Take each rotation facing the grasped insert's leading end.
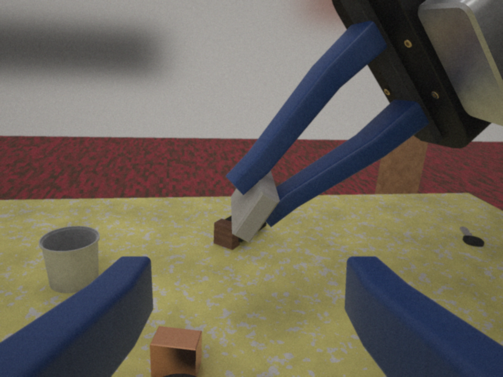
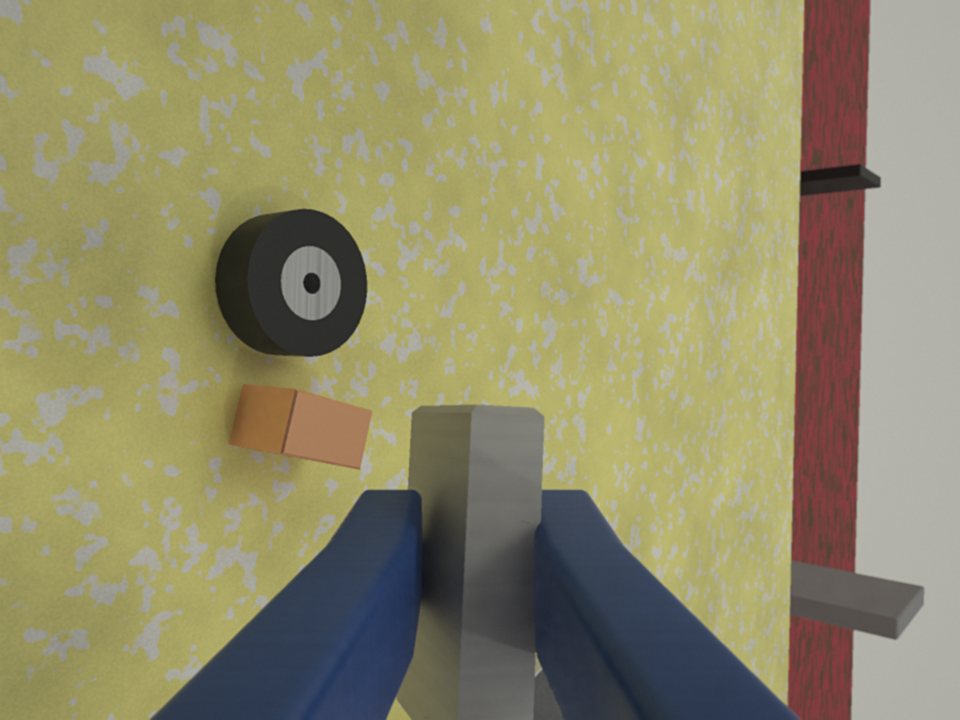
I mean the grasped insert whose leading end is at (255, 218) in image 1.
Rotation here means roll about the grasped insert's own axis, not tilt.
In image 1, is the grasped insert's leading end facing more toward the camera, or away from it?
toward

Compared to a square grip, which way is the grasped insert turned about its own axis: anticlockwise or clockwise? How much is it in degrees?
anticlockwise, 21°

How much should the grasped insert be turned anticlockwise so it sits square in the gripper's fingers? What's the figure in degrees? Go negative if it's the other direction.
-21
